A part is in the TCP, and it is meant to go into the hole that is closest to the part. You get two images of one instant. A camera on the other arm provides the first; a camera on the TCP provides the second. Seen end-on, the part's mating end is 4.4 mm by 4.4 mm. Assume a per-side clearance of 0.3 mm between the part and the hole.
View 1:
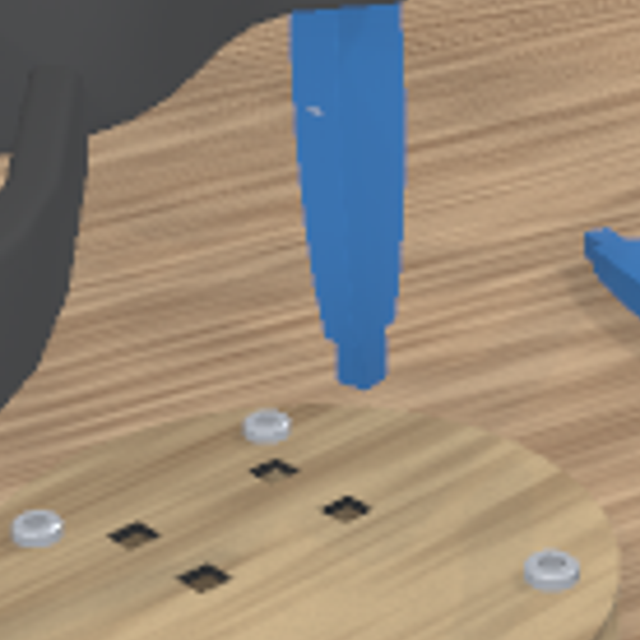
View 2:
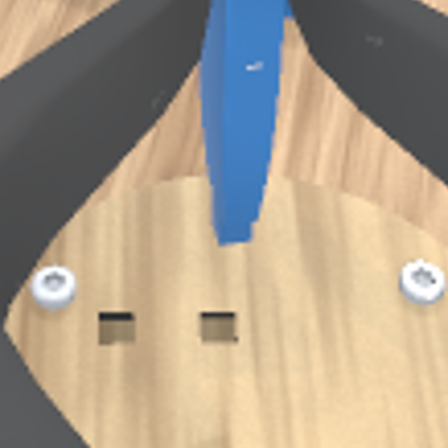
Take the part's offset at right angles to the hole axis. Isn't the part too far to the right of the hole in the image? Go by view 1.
Yes
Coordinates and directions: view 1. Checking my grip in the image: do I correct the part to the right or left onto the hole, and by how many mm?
Left, 2.8 mm
